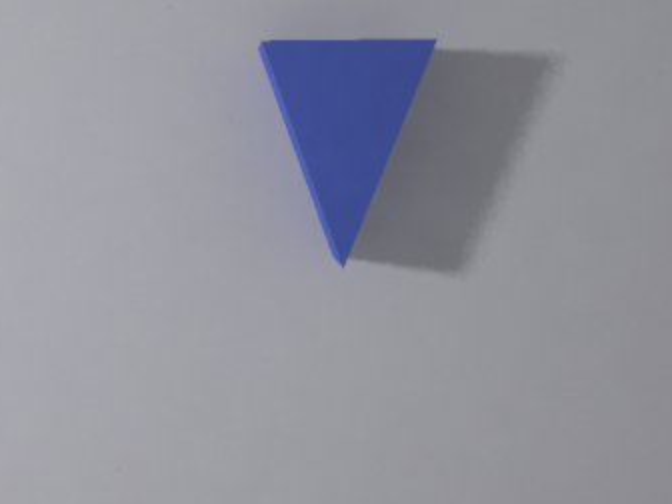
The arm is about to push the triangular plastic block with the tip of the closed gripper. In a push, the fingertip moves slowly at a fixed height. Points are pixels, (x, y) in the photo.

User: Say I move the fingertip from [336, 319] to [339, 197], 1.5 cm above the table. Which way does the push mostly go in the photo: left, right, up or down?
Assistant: up

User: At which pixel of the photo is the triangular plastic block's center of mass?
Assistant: [341, 119]

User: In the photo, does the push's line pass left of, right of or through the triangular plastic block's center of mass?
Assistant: Through it

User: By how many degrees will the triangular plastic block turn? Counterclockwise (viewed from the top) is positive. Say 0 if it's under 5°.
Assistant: 0
